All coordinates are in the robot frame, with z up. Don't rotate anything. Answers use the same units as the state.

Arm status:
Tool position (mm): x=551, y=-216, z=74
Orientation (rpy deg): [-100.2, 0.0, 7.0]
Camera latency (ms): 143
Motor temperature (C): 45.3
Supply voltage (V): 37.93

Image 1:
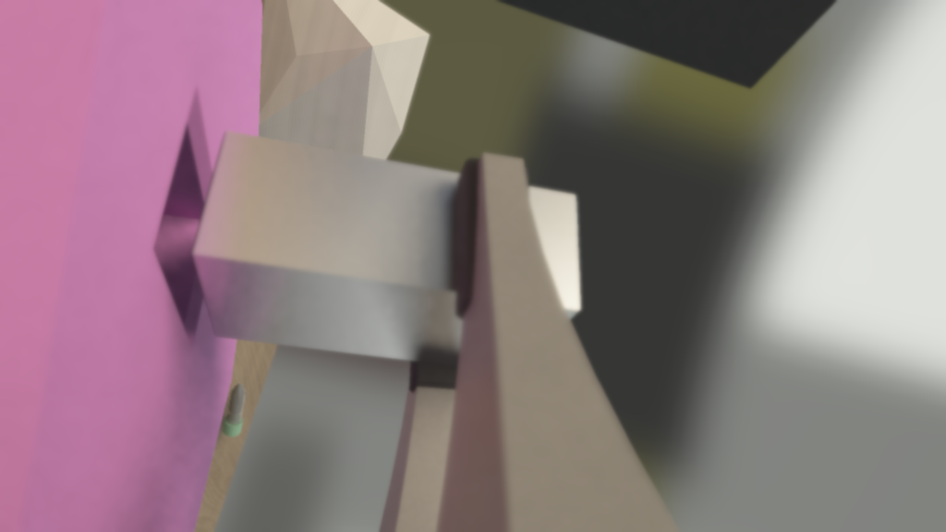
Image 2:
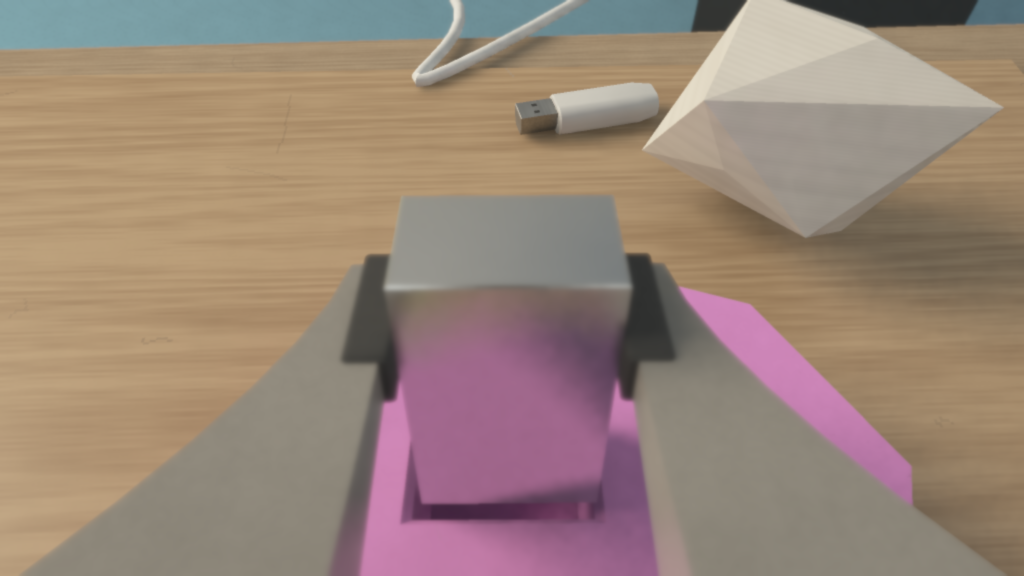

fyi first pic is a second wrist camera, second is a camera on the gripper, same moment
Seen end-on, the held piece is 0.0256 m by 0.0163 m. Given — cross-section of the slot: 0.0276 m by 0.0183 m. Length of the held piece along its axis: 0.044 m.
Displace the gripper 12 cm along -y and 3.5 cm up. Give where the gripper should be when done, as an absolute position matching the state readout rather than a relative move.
x=551, y=-336, z=109
